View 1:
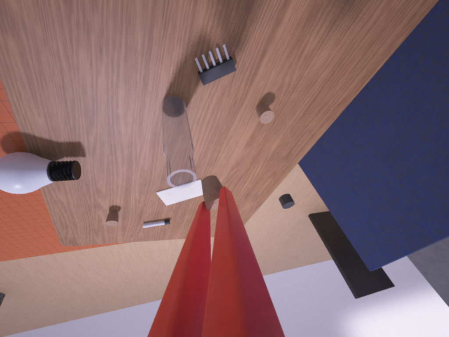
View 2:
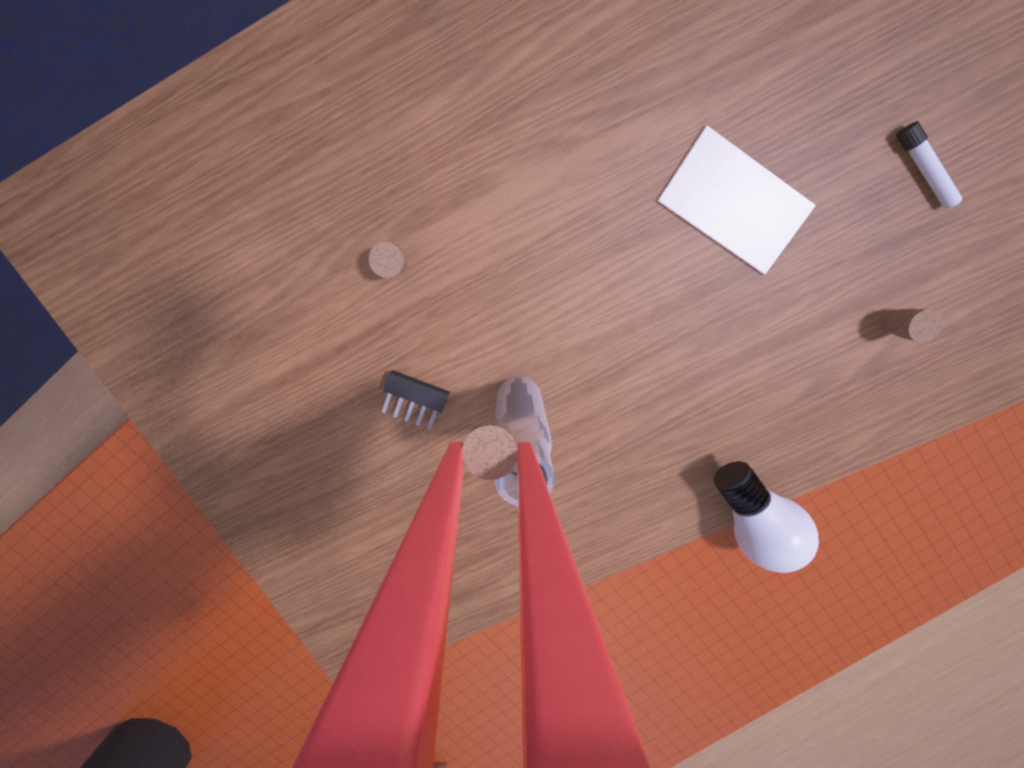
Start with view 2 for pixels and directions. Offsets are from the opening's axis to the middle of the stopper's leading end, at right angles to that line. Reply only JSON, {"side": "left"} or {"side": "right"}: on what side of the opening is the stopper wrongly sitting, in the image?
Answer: {"side": "left"}
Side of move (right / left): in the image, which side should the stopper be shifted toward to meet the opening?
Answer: Right
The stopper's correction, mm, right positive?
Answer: 13.2 mm
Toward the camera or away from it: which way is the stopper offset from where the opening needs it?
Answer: Toward
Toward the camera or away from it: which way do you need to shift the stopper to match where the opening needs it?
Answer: Away
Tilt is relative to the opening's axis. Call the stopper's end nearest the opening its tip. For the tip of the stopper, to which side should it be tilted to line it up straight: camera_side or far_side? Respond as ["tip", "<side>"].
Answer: ["tip", "camera_side"]
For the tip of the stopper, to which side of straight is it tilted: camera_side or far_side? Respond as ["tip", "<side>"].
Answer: ["tip", "far_side"]
